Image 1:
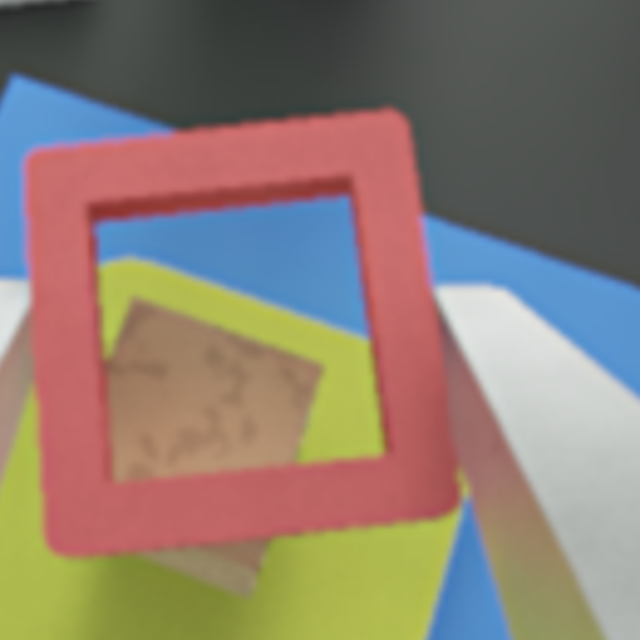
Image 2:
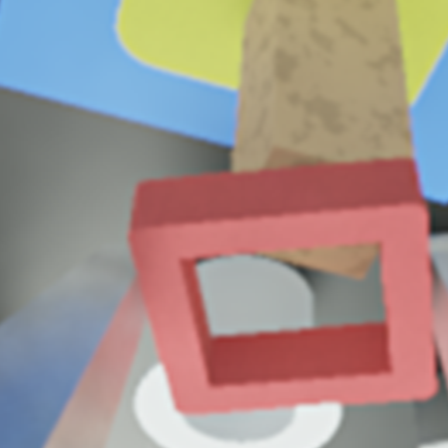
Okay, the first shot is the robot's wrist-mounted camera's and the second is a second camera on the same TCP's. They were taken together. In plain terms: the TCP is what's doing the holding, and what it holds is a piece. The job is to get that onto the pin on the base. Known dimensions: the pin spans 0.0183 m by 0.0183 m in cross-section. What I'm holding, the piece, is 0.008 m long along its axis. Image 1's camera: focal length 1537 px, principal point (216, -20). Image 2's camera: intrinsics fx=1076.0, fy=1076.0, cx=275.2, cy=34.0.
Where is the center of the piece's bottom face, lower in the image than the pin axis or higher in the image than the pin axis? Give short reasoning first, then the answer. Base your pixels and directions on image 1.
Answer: Leading end at (235, 338), pin at (192, 428)
Gap along the axis ≈ 1.7 mm
Pushed straight on, it lands at (235, 342)
Its miss has a component of 85.7 px up in the image
Scale that way ≈ 11.63 px/mm
Offset = 85.7 / 11.63 = 7.4 mm
Final answer: Higher

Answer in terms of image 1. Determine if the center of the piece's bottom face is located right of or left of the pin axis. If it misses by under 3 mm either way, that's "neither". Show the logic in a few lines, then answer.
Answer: Leading end at (235, 338), pin at (192, 428)
Gap along the axis ≈ 1.7 mm
Pushed straight on, it lands at (235, 342)
Its miss has a component of 43.3 px right
Scale that way ≈ 11.41 px/mm
Offset = 43.3 / 11.41 = 3.8 mm
Final answer: Right

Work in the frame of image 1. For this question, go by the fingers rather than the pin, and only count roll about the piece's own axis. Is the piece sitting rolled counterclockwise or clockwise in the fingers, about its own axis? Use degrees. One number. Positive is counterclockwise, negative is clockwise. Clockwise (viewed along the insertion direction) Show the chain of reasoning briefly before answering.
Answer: Across its leading end, its midline runs from (46, 358) to (425, 318)
Square in the fingers, that would run from (46, 336) to (427, 341)
So it's rolled about 7° counterclockwise
Final answer: 7

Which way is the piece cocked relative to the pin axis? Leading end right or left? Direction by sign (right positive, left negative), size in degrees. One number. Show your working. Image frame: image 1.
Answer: Leading end at (235, 338)
10 mm back along its center line: (233, 319)
If it were straight, that would be at (236, 314)
The difference has a component of 3.2 px left
At about 12.25 px/mm, that's 3.2 / 12.25 = 0.3 mm
Its tail end leans asin(0.3 / 10) = 2° that way, so its leading end points right
Final answer: 2

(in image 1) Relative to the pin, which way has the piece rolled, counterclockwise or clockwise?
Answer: Counterclockwise

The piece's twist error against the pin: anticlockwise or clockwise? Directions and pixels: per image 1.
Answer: The twist error is anticlockwise.
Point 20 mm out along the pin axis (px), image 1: (186, 389)
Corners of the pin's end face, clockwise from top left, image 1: (132, 294), (325, 364), (257, 572), (54, 495)
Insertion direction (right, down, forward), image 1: [0.01, 0.41, 0.91]
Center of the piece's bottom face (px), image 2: (289, 266)
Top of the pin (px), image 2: (320, 215)
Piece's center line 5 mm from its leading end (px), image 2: (290, 297)
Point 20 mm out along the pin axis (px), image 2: (322, 353)
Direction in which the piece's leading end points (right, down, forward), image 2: [0.00, -0.56, 0.83]
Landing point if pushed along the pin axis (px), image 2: (289, 256)
